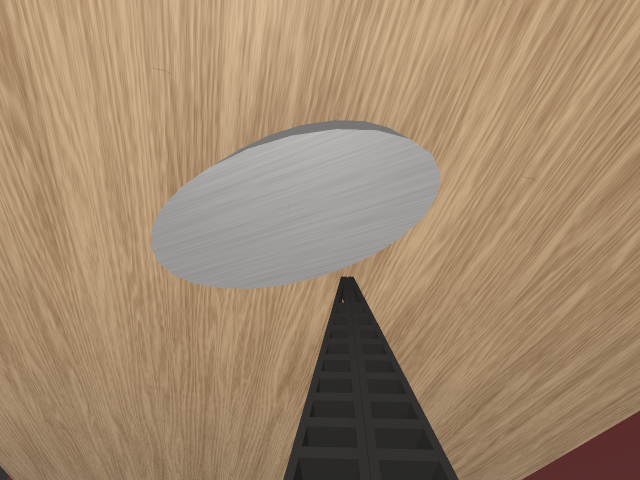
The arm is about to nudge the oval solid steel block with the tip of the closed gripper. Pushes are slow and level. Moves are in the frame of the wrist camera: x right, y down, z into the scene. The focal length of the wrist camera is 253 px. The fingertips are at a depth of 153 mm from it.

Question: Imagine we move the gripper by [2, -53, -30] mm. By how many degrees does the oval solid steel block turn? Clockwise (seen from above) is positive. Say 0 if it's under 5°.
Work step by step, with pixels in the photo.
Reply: The push goes from [347, 282] to [356, 183].
In the photo, it goes mostly up.
The center of mass is at [289, 206].
The push's line passes right of the center of mass.
Pushing up, right of the center of mass, turns it counterclockwise.
Answer: -32

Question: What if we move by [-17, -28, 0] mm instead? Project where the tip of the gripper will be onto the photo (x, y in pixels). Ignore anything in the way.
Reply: [318, 235]
